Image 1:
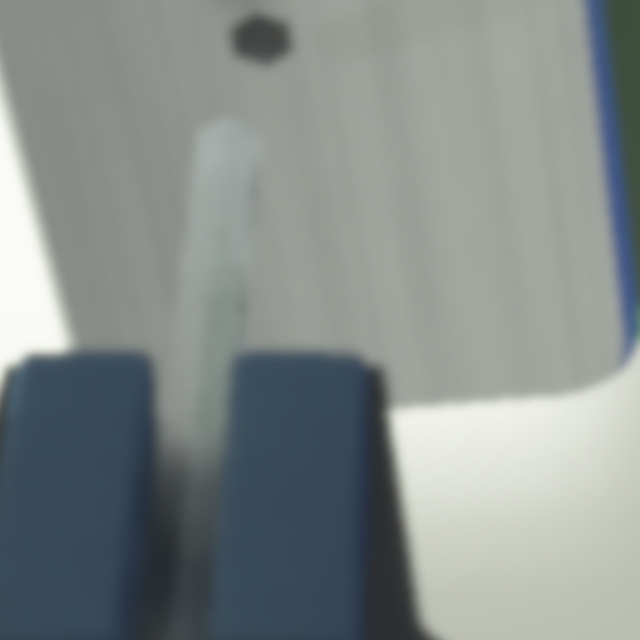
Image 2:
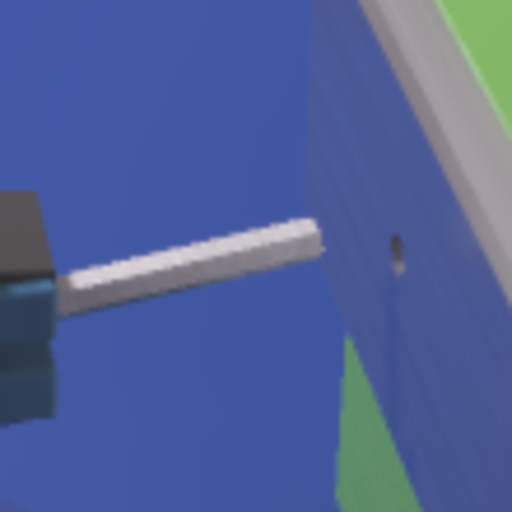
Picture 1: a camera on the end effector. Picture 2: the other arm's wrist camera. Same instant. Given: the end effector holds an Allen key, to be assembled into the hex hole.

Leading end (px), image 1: [228, 142]
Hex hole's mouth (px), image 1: [261, 39]
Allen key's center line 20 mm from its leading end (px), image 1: [209, 325]
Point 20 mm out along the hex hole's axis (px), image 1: [245, 239]
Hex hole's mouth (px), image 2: [397, 254]
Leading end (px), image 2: [315, 237]
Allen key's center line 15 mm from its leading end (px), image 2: [184, 268]
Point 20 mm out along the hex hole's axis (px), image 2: [215, 275]
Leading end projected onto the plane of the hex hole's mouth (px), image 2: [394, 228]
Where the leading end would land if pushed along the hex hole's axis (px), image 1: [235, 60]
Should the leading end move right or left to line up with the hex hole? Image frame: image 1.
Right
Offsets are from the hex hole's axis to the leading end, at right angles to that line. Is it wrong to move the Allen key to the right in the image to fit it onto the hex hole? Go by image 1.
No
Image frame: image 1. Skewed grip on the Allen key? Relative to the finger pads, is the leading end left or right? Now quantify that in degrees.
0°
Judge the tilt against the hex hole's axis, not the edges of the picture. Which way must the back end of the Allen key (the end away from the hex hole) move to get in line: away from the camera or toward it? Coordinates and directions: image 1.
Away from the camera
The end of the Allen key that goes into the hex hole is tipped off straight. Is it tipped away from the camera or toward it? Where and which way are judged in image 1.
away
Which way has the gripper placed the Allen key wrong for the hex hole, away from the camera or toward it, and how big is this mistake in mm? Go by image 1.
Away from the camera, 2.1 mm.
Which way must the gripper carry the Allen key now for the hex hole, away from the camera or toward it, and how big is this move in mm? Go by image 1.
Toward the camera, 2.1 mm.
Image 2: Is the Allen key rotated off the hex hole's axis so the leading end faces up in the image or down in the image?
Up
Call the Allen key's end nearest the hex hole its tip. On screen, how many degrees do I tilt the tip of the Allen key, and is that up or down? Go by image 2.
6°, down
